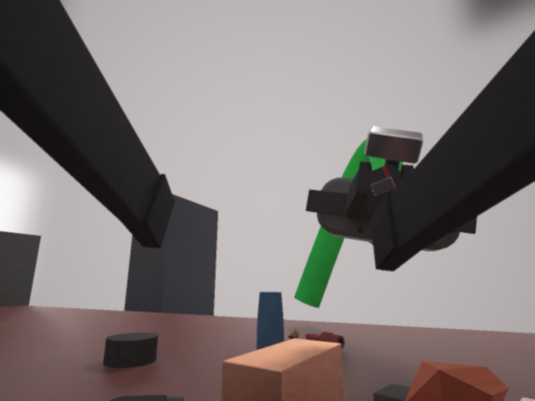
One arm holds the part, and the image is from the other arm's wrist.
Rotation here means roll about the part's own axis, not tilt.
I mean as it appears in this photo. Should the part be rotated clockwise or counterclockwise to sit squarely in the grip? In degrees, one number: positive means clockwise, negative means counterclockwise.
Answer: 29
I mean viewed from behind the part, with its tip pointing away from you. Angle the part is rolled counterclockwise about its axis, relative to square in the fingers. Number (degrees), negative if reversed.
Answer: -29
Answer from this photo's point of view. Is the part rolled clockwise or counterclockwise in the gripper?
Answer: Counterclockwise
